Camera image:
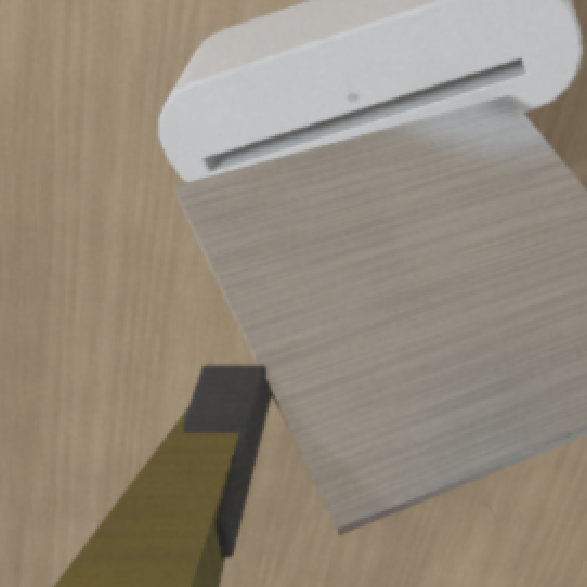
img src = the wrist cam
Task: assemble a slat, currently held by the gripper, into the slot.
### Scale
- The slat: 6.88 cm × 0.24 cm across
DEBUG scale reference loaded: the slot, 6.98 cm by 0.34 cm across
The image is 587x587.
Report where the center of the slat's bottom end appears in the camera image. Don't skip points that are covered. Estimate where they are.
(350, 142)
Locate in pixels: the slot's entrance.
(360, 118)
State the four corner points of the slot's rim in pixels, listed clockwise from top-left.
(203, 159), (521, 58), (526, 74), (210, 173)
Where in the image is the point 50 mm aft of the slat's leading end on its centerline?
(469, 324)
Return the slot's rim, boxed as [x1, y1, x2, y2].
[203, 58, 526, 173]
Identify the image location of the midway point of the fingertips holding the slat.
(464, 380)
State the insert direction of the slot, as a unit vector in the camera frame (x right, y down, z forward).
[0.00, -0.58, 0.81]
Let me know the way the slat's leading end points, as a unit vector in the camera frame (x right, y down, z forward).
[-0.45, -0.71, 0.54]
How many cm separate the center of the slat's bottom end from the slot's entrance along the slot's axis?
1.59 cm
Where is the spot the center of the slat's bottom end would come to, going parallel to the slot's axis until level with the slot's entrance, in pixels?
(357, 109)
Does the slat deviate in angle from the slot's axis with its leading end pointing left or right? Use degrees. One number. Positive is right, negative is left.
-30
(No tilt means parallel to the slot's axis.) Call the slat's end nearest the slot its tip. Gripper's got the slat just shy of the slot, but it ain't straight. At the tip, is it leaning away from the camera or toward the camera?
Toward
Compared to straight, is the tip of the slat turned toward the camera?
Yes
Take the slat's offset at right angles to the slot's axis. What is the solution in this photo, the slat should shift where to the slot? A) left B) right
B
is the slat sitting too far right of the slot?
no
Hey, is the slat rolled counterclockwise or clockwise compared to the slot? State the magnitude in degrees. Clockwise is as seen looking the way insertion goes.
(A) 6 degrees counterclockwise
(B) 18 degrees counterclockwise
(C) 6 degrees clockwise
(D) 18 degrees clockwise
D
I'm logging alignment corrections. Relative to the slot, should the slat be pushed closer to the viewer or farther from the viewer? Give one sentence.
It should be pushed farther from the viewer.
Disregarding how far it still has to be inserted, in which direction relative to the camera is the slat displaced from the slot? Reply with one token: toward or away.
toward
